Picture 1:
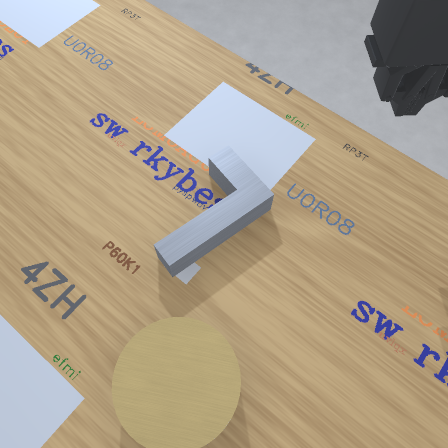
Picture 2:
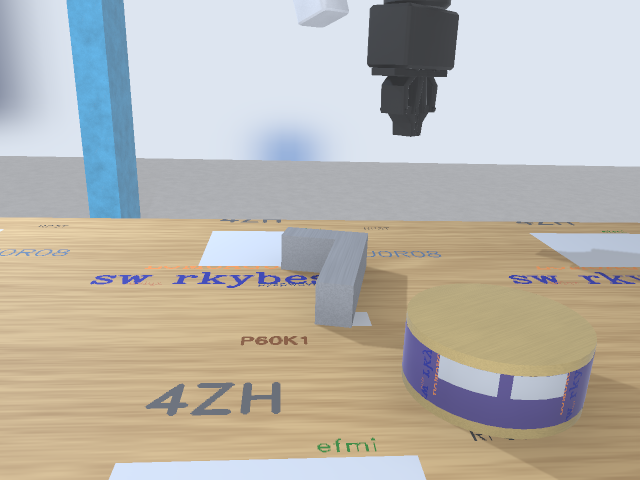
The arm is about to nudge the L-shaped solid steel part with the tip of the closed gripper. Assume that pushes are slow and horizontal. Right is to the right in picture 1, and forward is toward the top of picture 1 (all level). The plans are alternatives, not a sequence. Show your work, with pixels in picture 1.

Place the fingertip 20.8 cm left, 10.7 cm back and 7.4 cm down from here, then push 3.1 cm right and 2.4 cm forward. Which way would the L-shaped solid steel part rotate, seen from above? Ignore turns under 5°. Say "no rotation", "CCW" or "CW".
Center of mass: (220, 211)
Path: (124, 274) to (165, 247)
Looking along the push, its line passes 0.1 cm right of the center of mass.
That leaves almost no lever to turn it.
Answer: no rotation

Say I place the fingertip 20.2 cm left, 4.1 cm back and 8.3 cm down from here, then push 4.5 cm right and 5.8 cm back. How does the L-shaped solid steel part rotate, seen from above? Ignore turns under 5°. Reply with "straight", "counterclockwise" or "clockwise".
Center of mass: (220, 211)
Path: (141, 205) to (190, 269)
Looking along the push, its line passes 5.0 cm right of the center of mass.
Pushing on the right turns it counterclockwise.
Answer: counterclockwise

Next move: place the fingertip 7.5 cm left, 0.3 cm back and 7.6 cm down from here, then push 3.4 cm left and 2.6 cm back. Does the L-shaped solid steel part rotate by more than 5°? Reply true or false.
Center of mass: (220, 211)
Path: (286, 166) to (249, 191)
The line of the push goes through the center of mass.
That leaves almost no lever to turn it.
Answer: false
